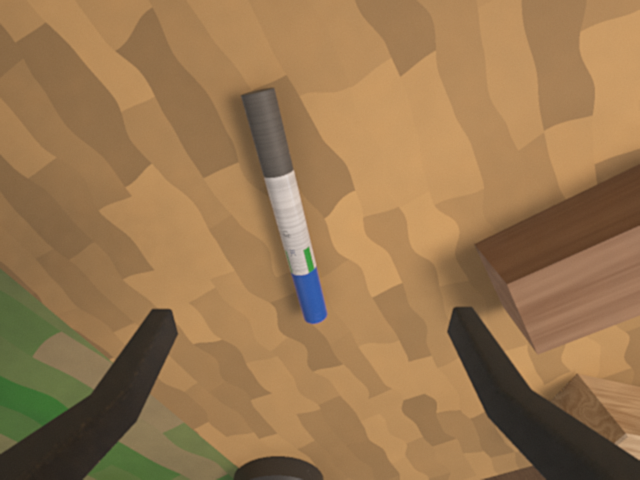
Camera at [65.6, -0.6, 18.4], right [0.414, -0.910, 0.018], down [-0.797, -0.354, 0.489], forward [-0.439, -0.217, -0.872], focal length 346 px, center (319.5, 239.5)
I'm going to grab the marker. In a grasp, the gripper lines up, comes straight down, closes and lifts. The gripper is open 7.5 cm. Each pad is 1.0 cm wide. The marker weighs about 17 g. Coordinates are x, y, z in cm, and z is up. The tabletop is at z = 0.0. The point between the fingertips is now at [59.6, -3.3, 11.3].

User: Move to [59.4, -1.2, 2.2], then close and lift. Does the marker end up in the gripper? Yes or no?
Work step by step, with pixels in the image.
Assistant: Open fingertips: [196, 182] and [349, 183]
Their height above the table: 2.2 cm
Way in: clear.
Between the pads: nothing. They close 0.6 cm short of it.
Answer: No

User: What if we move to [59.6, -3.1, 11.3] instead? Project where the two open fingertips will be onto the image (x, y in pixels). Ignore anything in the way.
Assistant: [168, 320] and [444, 318]

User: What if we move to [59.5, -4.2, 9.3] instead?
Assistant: [224, 291] and [451, 290]
